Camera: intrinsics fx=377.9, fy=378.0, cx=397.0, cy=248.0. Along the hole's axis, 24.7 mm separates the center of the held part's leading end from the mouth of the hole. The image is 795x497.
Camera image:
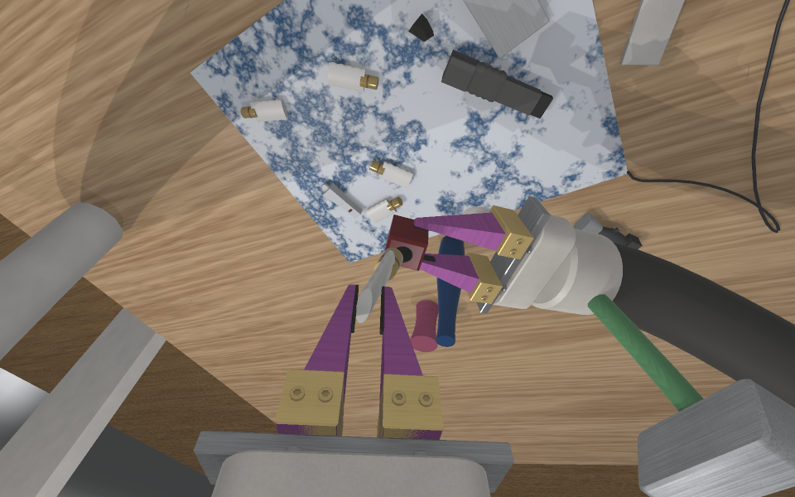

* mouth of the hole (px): (402, 254)
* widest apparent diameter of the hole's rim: 18 px
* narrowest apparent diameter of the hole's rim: 15 px
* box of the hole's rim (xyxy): [393, 247, 412, 261]
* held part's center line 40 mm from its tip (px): (367, 301)
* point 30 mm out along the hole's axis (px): (398, 287)
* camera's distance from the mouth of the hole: 22.3 cm
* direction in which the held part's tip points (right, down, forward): [0.27, -0.45, 0.85]
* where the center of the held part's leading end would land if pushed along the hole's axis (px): (398, 231)
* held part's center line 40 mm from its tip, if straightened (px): (383, 311)
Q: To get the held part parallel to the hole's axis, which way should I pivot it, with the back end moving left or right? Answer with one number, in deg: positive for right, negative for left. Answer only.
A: 11
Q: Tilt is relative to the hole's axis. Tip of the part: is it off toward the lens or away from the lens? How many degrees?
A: Away from the lens, 5°
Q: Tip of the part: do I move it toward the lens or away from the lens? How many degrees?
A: Toward the lens, 5°
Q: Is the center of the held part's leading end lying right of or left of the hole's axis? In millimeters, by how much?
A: left, 5.0 mm
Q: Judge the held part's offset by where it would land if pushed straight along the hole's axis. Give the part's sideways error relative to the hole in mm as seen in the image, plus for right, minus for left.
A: -5.0 mm
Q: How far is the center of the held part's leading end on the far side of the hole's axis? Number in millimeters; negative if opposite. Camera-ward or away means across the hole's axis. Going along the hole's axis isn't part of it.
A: -15.6
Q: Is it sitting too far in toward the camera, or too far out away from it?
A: Too far in toward the camera
